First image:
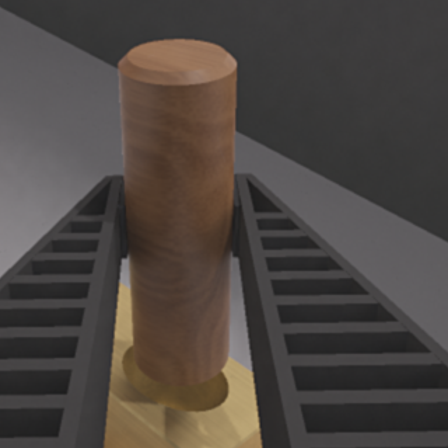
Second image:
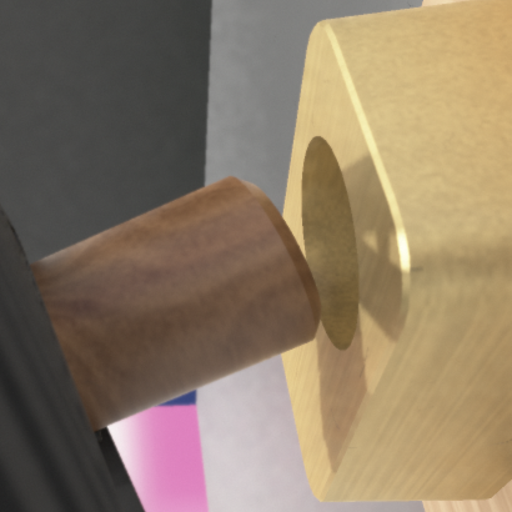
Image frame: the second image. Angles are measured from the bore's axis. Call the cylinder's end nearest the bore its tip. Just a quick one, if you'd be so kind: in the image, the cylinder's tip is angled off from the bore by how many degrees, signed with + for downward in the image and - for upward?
-19°
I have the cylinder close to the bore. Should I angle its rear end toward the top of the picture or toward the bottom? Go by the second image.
Top
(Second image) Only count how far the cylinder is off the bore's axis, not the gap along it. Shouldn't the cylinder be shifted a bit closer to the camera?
No
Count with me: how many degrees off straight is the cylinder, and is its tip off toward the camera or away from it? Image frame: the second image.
4 degrees, away from the camera.
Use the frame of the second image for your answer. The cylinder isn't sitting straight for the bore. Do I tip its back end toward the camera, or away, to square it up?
Away
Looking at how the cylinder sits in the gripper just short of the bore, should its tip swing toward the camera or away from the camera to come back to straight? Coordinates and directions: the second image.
Its tip should swing 4° toward the camera.
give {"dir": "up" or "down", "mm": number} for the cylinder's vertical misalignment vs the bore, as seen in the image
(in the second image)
{"dir": "down", "mm": 0.8}
